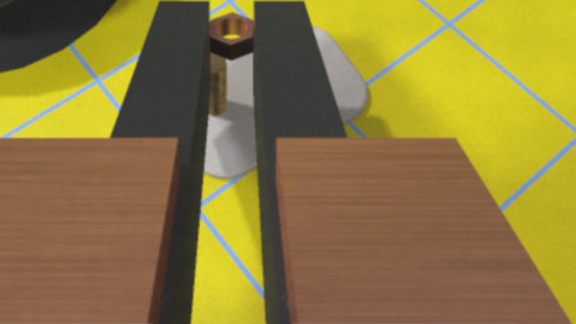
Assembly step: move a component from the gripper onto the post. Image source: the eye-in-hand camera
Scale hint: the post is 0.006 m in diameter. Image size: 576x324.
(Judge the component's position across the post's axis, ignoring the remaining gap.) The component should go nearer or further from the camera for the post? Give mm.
Further, 1 mm.
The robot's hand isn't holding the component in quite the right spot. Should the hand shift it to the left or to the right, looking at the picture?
It should shift it to the left.
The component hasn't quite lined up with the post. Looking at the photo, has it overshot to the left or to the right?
It has overshot to the right.
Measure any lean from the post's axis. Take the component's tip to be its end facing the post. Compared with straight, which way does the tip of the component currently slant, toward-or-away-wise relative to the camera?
Toward the camera
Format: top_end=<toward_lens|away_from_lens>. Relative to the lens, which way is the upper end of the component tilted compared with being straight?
top_end=away_from_lens
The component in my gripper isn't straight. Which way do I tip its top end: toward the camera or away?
Toward the camera.
